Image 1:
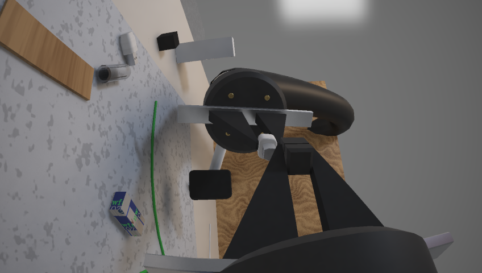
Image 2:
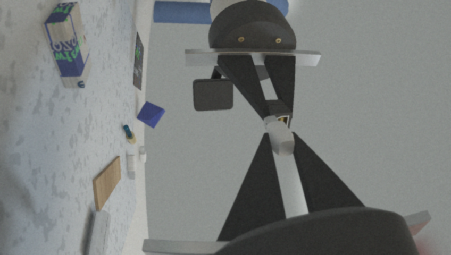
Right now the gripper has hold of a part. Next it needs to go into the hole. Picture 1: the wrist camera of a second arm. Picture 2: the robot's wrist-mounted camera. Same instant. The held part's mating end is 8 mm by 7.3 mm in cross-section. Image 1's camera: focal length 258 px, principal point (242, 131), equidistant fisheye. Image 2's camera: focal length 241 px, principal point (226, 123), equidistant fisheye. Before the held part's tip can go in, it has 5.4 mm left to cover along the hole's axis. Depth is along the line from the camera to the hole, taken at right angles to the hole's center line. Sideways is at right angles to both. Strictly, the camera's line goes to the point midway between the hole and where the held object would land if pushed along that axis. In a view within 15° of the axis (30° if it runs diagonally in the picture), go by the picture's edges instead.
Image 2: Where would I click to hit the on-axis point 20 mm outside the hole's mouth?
(293, 137)

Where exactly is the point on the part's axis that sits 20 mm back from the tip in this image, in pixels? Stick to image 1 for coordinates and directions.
(266, 145)

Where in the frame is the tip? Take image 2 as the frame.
(268, 121)

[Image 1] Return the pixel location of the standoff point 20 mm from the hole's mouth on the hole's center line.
(286, 140)

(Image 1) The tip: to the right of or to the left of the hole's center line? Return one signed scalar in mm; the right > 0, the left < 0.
-13.3

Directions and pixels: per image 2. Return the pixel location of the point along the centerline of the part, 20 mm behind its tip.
(279, 137)

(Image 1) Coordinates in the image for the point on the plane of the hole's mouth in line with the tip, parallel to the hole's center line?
(270, 157)

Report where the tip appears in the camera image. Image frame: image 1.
(269, 154)

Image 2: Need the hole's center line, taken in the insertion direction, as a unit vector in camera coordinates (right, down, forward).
[-0.18, -0.50, 0.85]

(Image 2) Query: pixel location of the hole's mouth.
(282, 122)

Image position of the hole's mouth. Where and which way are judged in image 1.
(291, 149)

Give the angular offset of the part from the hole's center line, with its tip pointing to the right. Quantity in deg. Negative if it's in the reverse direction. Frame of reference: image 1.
0

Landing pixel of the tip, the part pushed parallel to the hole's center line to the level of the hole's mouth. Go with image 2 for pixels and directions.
(266, 117)

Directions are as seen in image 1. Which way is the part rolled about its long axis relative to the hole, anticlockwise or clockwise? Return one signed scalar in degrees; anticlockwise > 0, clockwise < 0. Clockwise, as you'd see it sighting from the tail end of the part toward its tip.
5

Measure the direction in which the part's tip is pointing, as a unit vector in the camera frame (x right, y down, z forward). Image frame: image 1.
[0.00, 0.22, -0.98]
